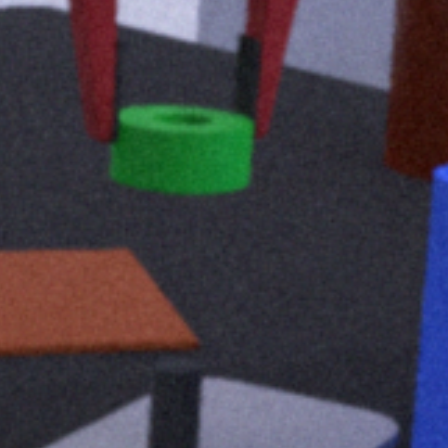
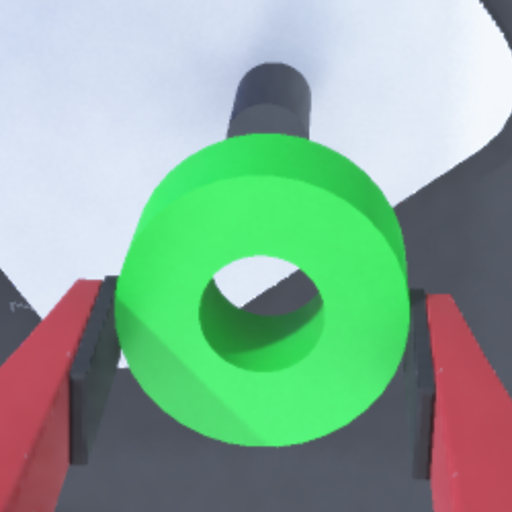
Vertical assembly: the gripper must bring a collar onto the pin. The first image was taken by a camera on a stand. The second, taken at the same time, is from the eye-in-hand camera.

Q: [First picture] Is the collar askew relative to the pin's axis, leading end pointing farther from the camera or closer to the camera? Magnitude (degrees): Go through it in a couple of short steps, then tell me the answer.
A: If it were straight, the collar would be seen about 77° from end-on
It's seen about 77° from end-on
Its rear end leans 77 - 77 = 0°
Answer: 0°
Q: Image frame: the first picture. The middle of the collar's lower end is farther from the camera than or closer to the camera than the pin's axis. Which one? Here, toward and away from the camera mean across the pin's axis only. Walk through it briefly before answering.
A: The first picture: leading end at (179, 178), pin at (177, 364)
The second picture: leading end at (269, 262), pin at (266, 143)
Let g be the gap along the axis, d the offset away from the first picture's camera, and s the offset to the right in the first picture
s ≈ -1.7 mm
In the first picture it looks 38.3 mm out along the axis: 0.95 g + 0.32 d = 38.3
In the second picture it looks 12.3 mm out along the axis: 0.33 g + 0.91 d - 0.26 s = 12.3
Solving: g = 40.9 mm, d = -1.8 mm
Answer: closer
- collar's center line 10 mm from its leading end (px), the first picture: (182, 132)
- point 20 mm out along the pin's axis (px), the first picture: (182, 274)
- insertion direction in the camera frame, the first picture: [-0.08, 0.98, 0.18]
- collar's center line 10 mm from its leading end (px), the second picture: (263, 302)
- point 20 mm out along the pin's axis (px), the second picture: (258, 198)
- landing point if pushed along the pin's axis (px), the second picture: (284, 136)
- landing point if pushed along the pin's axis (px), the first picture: (169, 366)
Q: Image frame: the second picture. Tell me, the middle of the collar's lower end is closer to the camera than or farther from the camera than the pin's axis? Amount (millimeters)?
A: closer, 1.2 mm
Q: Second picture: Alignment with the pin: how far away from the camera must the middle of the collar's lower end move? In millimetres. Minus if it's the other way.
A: 1.2
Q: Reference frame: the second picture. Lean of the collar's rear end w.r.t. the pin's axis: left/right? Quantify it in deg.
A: 0°
